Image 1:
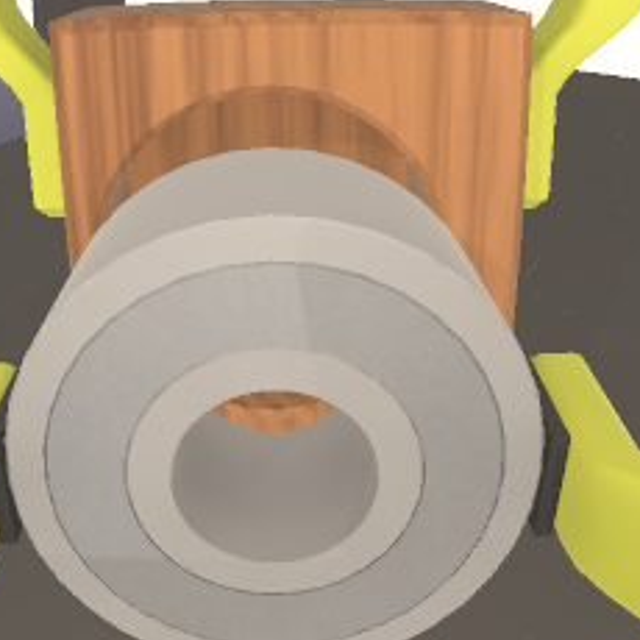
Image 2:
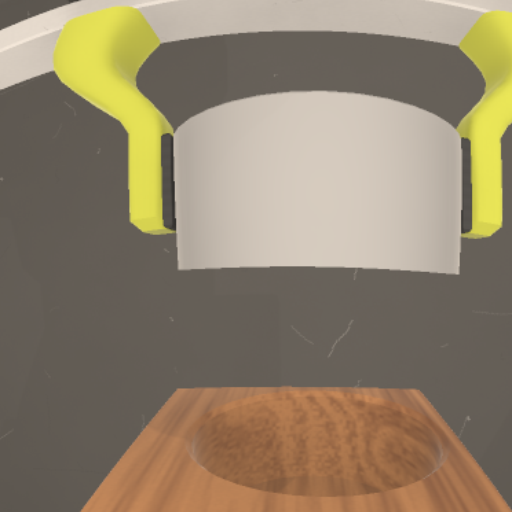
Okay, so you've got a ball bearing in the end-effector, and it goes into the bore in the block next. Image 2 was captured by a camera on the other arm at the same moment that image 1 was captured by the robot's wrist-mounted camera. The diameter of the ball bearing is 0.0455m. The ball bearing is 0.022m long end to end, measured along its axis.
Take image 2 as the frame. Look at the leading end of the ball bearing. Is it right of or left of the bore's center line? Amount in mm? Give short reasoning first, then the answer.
Leading end at (318, 264), bore at (317, 429)
Gap along the axis ≈ 29.8 mm
Pushed straight in, it lands at (316, 429)
Its miss has a component of 0.9 px left
Scale that way ≈ 5.42 px/mm
Offset = 0.9 / 5.42 = 0.2 mm
Answer: Left, 0.2 mm
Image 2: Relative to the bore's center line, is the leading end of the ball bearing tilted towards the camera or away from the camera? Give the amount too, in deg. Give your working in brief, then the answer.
If it were straight, the ball bearing would be seen about 89° from end-on
It's seen about 89° from end-on
Its rear end leans 89 - 89 = 0°
Answer: 0°
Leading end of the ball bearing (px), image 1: (273, 362)
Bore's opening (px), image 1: (270, 263)
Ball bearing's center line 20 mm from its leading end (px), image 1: (274, 467)
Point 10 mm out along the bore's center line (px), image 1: (270, 291)
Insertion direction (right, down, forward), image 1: [0.04, -0.39, 0.92]
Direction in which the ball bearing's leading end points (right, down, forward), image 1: [0.04, -0.39, 0.92]
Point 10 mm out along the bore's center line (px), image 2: (318, 376)
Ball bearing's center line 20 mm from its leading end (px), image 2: (317, 149)
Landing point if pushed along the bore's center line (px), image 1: (271, 263)
